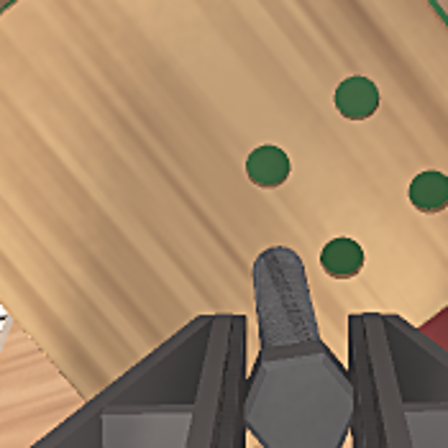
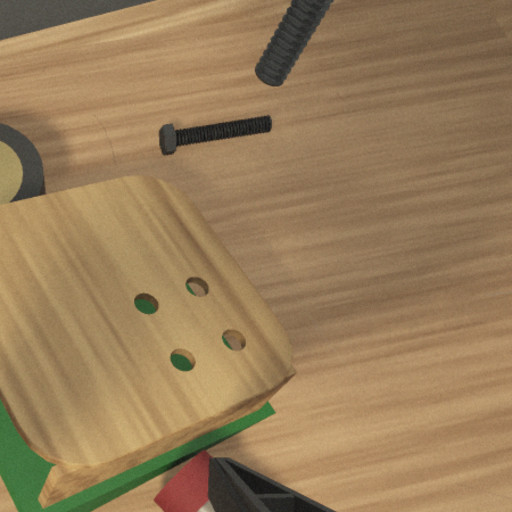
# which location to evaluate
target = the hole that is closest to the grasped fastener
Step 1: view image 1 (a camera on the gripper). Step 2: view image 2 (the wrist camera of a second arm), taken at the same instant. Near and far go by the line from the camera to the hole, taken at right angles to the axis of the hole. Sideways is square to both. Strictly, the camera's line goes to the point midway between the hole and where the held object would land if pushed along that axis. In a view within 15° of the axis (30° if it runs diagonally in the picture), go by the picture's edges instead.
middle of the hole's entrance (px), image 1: (267, 166)
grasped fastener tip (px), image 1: (278, 270)
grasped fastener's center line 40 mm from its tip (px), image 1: (300, 407)
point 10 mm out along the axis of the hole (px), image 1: (266, 181)
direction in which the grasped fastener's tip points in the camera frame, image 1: [-0.06, -0.24, 0.97]
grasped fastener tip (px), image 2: (268, 76)
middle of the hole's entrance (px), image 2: (146, 303)
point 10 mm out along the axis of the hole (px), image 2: (158, 280)
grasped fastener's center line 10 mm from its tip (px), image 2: (300, 21)
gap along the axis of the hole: 64.9 mm
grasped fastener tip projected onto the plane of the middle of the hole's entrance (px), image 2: (155, 297)
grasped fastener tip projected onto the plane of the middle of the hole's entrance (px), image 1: (282, 147)
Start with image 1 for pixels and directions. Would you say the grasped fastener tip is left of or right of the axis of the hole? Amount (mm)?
right, 2.2 mm
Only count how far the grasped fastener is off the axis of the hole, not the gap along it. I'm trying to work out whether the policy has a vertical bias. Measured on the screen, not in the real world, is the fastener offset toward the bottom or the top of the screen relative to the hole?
Top
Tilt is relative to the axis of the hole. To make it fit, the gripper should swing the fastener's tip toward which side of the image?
Right
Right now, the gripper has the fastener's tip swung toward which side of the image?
Left
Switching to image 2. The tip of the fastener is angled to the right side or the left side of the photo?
It is angled to the left side.
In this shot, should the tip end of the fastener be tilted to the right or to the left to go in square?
It should be tilted to the right.
